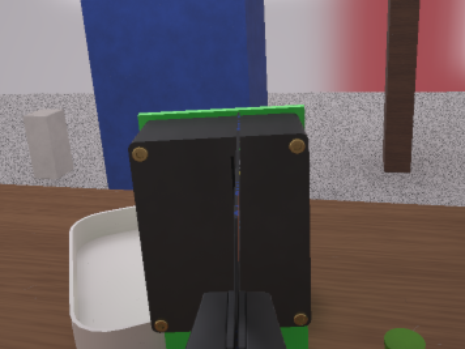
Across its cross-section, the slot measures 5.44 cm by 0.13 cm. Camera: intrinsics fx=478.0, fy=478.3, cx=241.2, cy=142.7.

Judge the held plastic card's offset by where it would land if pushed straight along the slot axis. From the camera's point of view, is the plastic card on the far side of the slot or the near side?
The near side
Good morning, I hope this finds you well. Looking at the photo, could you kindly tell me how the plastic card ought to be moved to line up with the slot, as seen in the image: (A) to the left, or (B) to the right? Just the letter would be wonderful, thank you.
A
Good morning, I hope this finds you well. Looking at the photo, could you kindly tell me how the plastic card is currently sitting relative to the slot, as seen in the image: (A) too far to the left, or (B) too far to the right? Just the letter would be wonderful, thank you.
B
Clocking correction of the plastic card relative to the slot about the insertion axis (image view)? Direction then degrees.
CCW 3 deg
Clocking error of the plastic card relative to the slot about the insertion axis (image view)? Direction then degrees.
CW 3 deg
